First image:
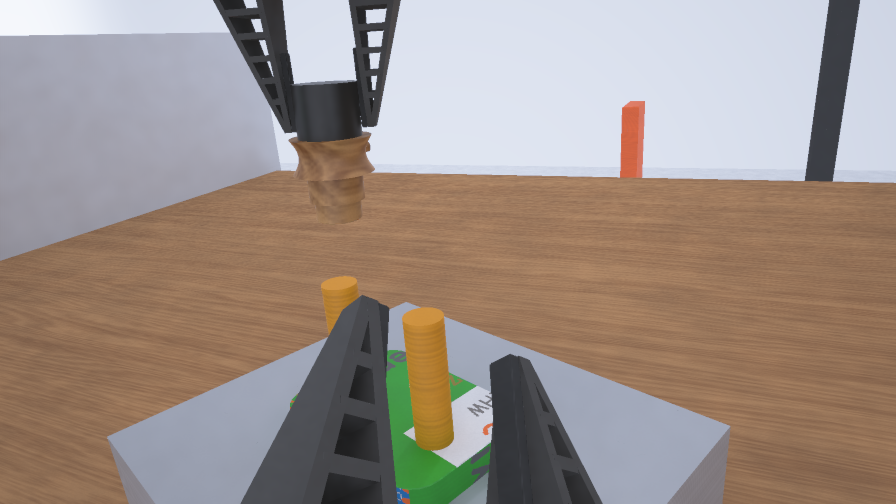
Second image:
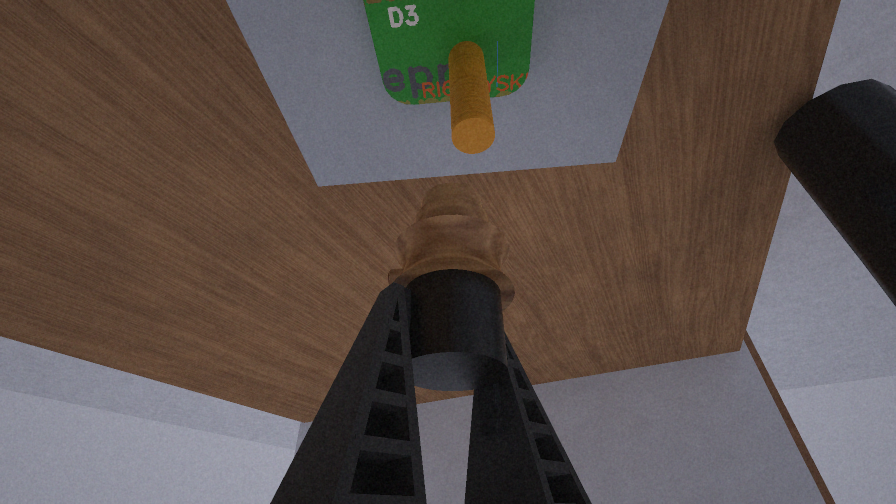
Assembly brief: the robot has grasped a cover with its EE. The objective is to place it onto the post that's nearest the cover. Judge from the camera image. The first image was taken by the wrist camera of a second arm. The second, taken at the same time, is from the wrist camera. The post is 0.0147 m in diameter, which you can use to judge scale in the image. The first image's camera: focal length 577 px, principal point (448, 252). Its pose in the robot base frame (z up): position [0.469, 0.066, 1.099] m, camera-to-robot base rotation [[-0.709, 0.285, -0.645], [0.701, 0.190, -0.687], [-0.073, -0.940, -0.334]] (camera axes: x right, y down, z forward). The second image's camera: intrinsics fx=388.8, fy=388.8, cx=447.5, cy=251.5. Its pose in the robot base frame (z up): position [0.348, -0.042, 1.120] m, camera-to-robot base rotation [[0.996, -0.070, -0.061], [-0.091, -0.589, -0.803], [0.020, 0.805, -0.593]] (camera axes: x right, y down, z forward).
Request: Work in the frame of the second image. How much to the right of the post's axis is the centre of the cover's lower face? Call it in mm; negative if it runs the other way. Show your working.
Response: Leading end at (451, 204), post at (473, 136)
Gap along the axis ≈ 24.7 mm
Pushed straight on, it lands at (449, 152)
Its miss has a component of 24.7 px left
Scale that way ≈ 2.92 px/mm
Offset = 24.7 / 2.92 = 8.5 mm
Final answer: -8.5

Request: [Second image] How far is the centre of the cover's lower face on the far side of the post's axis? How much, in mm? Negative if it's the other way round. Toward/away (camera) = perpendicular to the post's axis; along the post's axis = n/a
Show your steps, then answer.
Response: The second image: leading end at (451, 204), post at (473, 136)
The first image: leading end at (340, 217), post at (339, 283)
Let g be the gap along the axis, d the offset away from the second image's camera, and s the offset to the right in the second image
s ≈ -8.5 mm
In the second image it looks 19.4 mm out along the axis: 0.61 g + 0.79 d + 0.04 s = 19.4
In the first image it looks 26.4 mm out along the axis: 0.93 g + 0.31 d - 0.19 s = 26.4
Solving: g = 24.7 mm, d = 5.9 mm
Final answer: 5.9
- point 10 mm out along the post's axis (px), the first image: (335, 260)
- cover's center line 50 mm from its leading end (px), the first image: (325, 92)
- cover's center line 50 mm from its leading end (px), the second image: (452, 358)
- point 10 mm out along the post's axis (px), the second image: (475, 156)
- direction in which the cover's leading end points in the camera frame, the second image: [0.00, -0.80, 0.60]
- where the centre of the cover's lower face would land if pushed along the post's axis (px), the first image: (347, 273)

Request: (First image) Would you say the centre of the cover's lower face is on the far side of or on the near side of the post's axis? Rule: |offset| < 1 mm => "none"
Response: far side

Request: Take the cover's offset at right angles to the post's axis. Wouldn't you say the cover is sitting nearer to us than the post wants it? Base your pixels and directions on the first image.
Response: No
